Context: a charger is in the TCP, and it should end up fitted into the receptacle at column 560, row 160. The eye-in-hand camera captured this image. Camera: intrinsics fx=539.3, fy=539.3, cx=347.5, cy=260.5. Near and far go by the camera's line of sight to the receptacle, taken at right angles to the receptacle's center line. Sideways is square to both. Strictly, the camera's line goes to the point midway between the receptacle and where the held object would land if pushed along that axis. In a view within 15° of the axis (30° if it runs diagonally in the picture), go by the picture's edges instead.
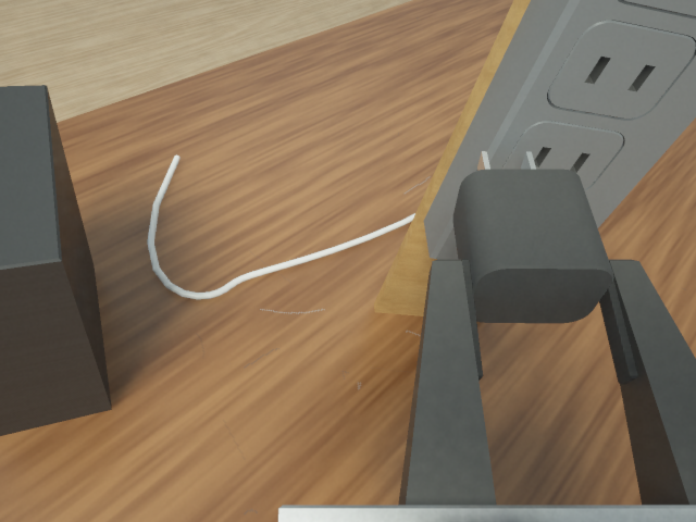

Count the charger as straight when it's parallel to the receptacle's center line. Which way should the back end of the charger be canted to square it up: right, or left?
It should be canted right.

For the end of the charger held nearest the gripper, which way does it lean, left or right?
left

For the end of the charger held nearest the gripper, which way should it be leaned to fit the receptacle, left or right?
right

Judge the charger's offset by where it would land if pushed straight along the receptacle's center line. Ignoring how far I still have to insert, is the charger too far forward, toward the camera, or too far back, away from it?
It's too far forward.

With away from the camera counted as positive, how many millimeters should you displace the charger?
11 mm

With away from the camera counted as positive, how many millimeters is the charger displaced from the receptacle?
-11 mm

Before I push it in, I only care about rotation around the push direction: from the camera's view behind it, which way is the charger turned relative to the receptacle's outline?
Counterclockwise

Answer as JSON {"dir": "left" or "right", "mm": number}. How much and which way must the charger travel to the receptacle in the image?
{"dir": "right", "mm": 15}

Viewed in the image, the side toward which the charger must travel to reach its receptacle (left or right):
Right
